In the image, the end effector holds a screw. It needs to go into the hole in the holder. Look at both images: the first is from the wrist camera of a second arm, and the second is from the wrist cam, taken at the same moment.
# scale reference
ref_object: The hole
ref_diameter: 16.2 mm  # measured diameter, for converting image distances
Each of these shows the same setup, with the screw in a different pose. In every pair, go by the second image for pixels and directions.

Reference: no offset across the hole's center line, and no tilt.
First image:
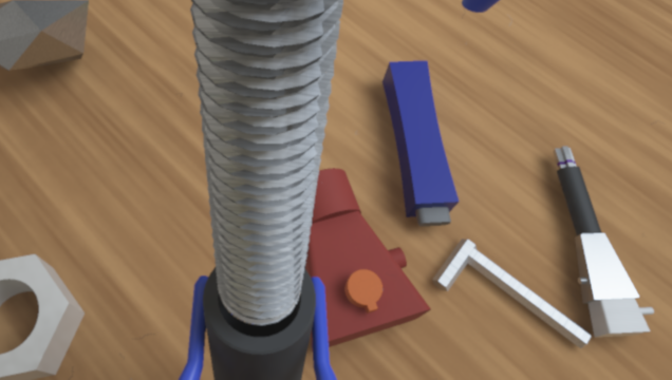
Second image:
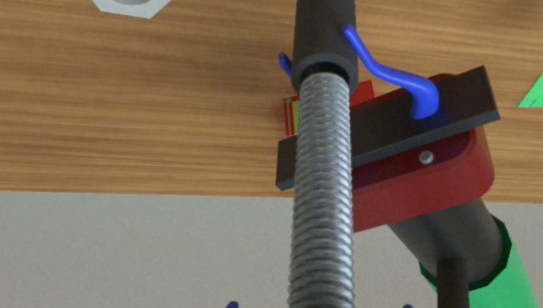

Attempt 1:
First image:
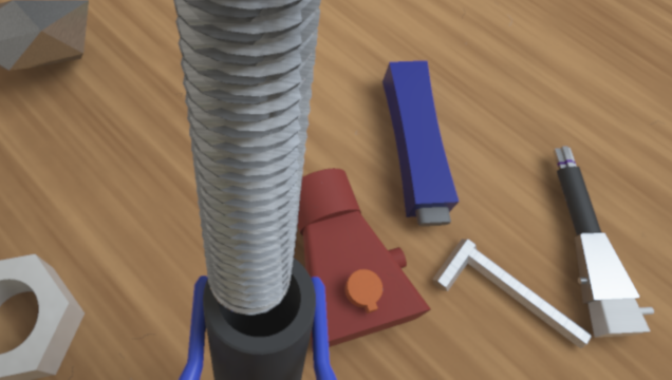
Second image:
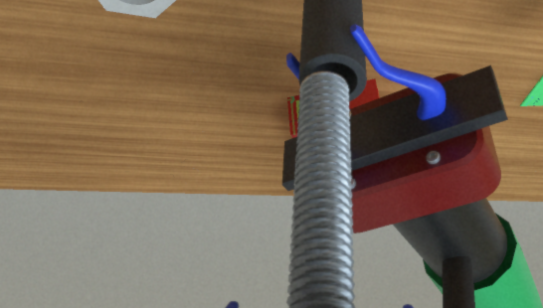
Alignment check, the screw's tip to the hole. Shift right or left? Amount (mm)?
right, 2.7 mm
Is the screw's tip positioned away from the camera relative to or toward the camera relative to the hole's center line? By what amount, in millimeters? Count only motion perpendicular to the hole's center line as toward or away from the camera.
toward, 0.7 mm
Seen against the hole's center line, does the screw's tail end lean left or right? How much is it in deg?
0°
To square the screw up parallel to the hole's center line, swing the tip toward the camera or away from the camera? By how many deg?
0°
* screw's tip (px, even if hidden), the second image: (324, 88)
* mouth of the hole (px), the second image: (332, 81)

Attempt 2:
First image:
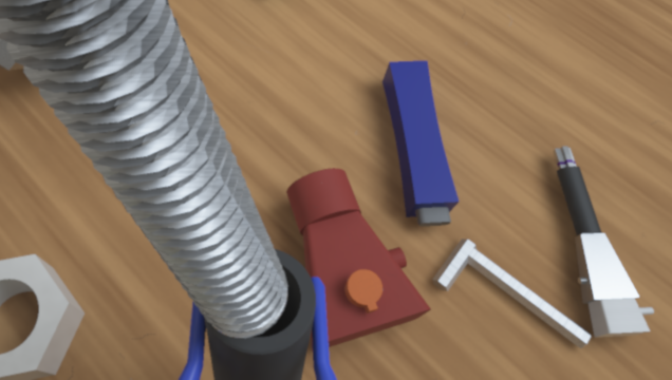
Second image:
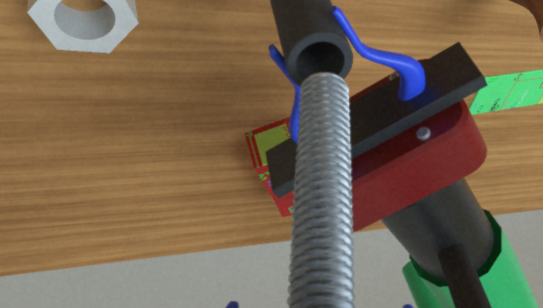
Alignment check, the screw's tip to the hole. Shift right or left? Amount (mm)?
right, 1.4 mm
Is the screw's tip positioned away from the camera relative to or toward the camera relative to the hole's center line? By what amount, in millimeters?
away, 4.4 mm
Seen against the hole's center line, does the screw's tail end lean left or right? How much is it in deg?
left, 13°
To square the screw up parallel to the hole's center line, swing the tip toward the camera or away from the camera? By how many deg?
away, 4°
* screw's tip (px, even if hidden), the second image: (324, 89)
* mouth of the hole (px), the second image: (320, 63)

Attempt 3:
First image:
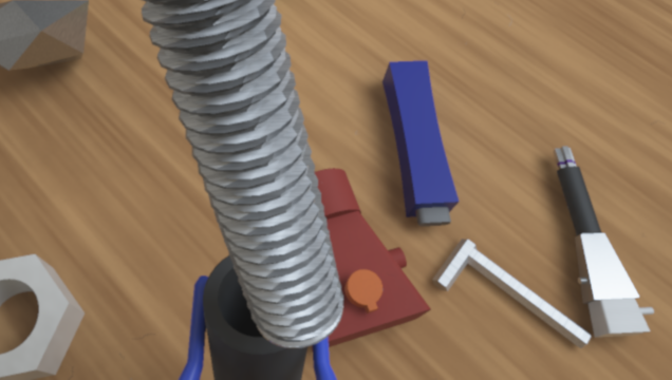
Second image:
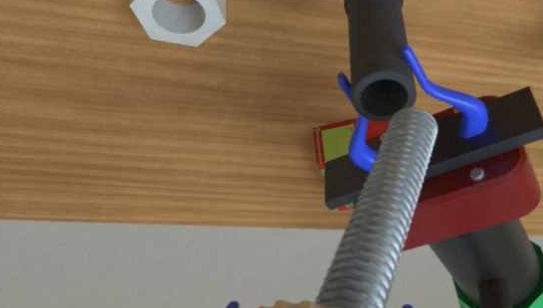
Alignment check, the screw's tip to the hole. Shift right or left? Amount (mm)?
left, 8.7 mm
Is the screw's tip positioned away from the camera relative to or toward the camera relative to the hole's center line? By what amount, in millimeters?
away, 5.0 mm
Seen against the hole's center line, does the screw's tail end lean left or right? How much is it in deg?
left, 17°
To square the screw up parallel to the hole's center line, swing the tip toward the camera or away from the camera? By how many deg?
toward, 9°
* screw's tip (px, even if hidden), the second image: (414, 126)
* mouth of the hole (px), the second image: (384, 98)
